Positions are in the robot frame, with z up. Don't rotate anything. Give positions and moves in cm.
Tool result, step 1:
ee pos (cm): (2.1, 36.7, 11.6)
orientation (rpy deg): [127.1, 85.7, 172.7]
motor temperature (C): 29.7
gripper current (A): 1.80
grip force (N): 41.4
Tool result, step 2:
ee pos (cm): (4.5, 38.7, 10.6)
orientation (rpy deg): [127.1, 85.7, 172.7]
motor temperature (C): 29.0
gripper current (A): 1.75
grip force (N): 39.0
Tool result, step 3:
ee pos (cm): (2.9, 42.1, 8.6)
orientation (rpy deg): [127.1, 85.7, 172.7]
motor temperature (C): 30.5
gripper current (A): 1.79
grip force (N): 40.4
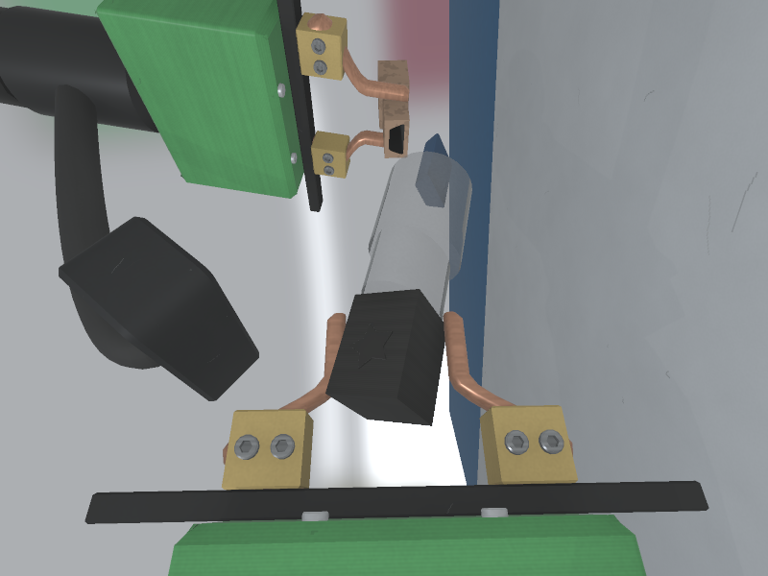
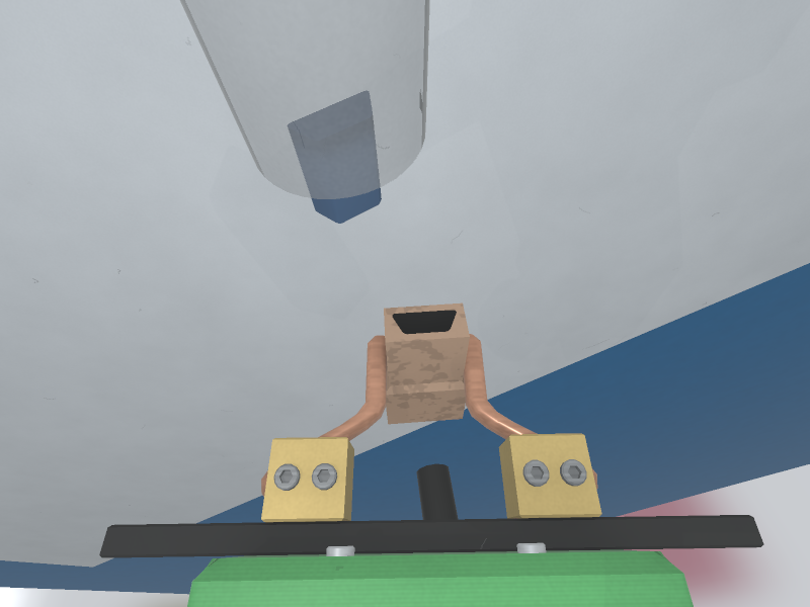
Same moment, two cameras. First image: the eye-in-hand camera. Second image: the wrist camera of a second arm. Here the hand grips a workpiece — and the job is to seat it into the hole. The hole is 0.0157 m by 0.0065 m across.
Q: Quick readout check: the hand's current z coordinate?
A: 8.6
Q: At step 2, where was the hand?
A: (4.5, 38.7, 10.6)
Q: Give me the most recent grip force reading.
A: 40.4 N
